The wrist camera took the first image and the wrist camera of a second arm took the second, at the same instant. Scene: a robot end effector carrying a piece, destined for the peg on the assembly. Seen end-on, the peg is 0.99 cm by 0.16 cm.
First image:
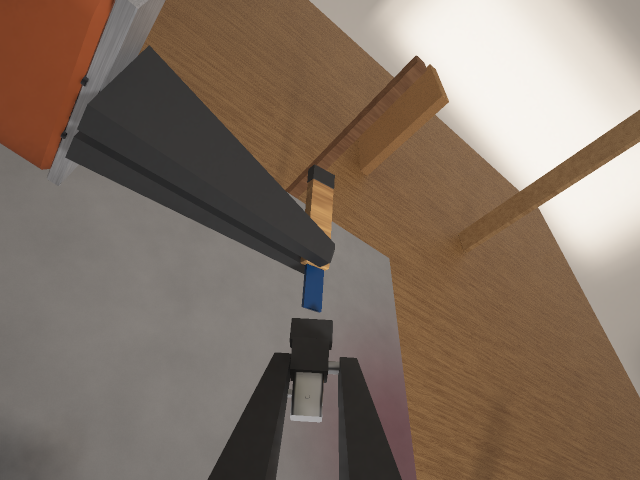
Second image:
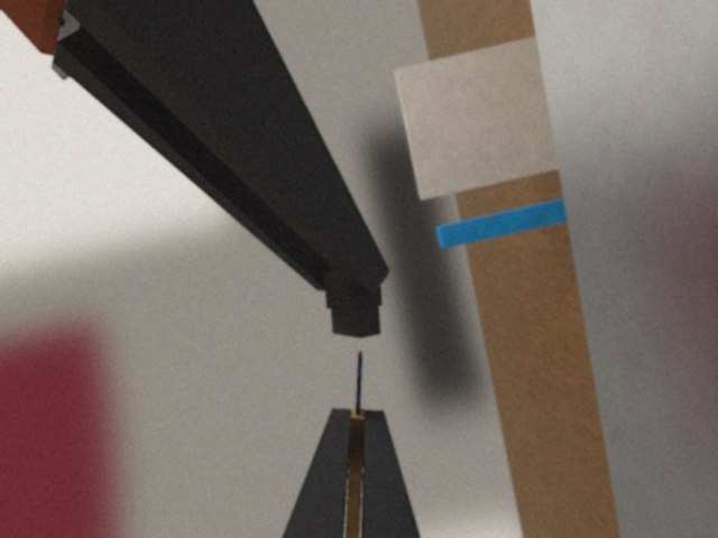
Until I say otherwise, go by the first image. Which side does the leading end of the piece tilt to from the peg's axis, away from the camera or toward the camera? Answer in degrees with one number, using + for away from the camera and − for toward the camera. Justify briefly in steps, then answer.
If it were straight, the piece would be seen about 73° from end-on
It's seen about 65° from end-on
Its rear end leans 73 - 65 = 8° toward the camera, so its leading end points away from the camera
Answer: 8
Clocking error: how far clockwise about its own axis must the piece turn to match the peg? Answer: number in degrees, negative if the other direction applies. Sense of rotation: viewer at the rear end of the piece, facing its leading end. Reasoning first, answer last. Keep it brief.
Across its leading end, its midline runs from (291, 322) to (332, 324)
Matched to the peg, that would run from (295, 316) to (327, 329)
So it's rolled about 37° counterclockwise
Answer: 37
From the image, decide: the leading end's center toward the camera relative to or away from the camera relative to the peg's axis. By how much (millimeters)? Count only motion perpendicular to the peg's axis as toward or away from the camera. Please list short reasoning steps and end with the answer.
The first image: leading end at (312, 323), peg at (311, 310)
The second image: leading end at (356, 334), peg at (360, 352)
Let g be the gap along the axis, d the offset away from the first image's camera, and s the offset to the right in the first image
s ≈ 0.7 mm
In the first image it looks 5.6 mm out along the axis: 0.94 g + 0.33 d = 5.6
In the second image it looks -1.8 mm across the axis (right is positive): 0.81 d - 0.59 s = -1.8
Solving: g = 6.6 mm, d = -1.7 mm
Answer: toward, 1.7 mm
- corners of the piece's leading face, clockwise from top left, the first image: (291, 317), (333, 319), (332, 329), (292, 326)
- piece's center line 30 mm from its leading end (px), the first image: (307, 394)
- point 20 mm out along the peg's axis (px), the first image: (308, 355)
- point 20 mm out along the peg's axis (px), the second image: (362, 296)
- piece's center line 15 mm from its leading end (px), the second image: (353, 291)
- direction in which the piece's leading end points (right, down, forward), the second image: [0.07, 1.00, 0.04]
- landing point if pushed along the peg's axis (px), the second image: (355, 352)
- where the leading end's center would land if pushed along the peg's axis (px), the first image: (313, 308)
